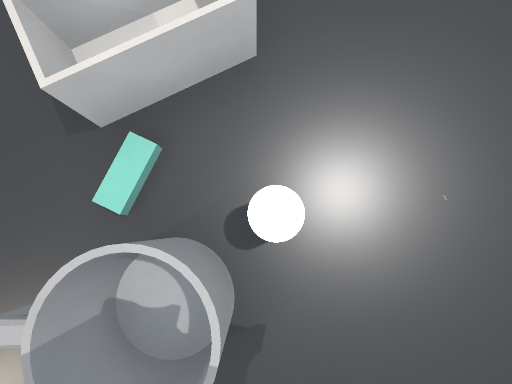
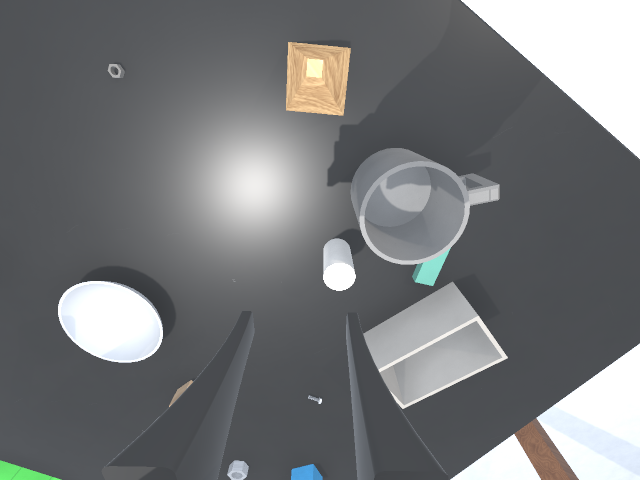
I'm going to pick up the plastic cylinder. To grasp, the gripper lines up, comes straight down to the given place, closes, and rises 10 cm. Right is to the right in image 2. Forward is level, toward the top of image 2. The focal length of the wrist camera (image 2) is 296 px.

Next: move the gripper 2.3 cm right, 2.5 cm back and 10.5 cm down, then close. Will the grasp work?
No.
